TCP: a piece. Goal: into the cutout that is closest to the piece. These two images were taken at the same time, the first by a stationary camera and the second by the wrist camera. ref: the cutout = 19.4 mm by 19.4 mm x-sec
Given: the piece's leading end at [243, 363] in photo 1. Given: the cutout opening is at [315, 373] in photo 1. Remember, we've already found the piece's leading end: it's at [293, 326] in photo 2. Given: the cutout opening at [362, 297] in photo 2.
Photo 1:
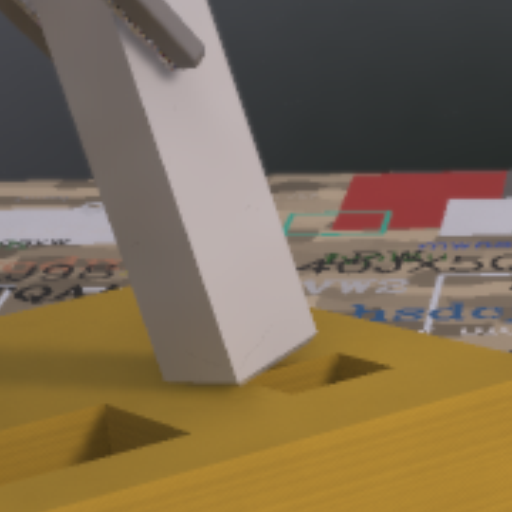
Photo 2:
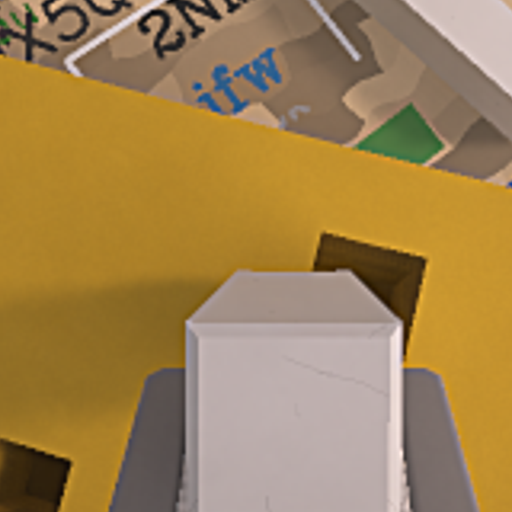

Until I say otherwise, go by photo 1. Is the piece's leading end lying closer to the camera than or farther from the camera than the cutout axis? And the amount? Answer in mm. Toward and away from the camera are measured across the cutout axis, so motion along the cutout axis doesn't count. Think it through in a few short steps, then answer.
Tip at [243, 363], cutout at [315, 373]
Gap along the axis ≈ 2.2 mm
Pushed straight in, it lands at [244, 376]
Its miss has a component of 7.6 px farther from the camera
Scale that way ≈ 1.32 px/mm
Offset = 7.6 / 1.32 = 5.8 mm
Final answer: 5.8 mm farther
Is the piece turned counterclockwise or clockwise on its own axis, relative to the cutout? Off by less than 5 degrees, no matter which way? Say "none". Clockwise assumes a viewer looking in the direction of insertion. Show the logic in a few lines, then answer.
Across its tip, its midline runs from [207, 385] to [277, 341]
Matched to the cutout, that would run from [201, 384] to [284, 342]
So it's rolled about 15° counterclockwise
Final answer: counterclockwise
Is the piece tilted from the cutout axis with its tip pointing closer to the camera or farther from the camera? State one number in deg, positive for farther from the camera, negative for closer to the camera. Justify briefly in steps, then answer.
If it were straight, the piece would be seen about 78° from end-on
It's seen about 73° from end-on
Its rear end leans 78 - 73 = 5° closer to the camera, so its tip points farther from the camera
Final answer: 5
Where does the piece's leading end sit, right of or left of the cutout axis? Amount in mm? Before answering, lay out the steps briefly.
Tip at [243, 363], cutout at [315, 373]
Gap along the axis ≈ 2.2 mm
Pushed straight in, it lands at [244, 376]
Its miss has a component of 70.6 px left
Scale that way ≈ 5.99 px/mm
Offset = 70.6 / 5.99 = 11.8 mm
Final answer: 11.8 mm left
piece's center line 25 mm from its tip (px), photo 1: [196, 227]
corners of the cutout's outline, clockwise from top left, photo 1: [237, 379], [337, 352], [394, 367], [292, 394]
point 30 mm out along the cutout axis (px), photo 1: [292, 197]
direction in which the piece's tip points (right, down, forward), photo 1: [0.29, 0.94, 0.19]
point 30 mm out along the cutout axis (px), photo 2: [387, 273]
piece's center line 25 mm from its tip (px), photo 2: [293, 345]
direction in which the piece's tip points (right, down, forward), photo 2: [0.00, 0.16, 0.99]
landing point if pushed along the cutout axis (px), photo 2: [293, 327]
